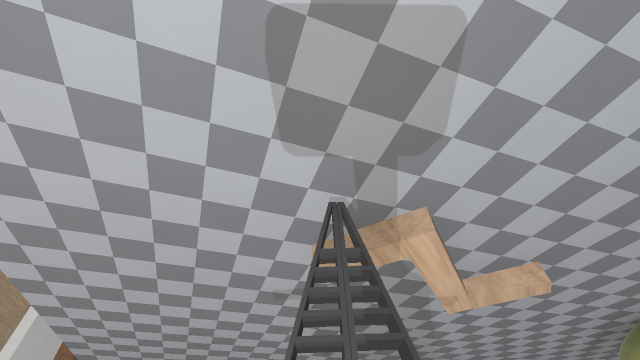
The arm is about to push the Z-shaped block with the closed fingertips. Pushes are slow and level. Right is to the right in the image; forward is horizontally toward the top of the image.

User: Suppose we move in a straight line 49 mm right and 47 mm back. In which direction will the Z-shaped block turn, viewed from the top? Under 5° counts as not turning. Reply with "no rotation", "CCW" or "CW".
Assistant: no rotation

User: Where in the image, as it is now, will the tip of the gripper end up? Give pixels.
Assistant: (414, 255)
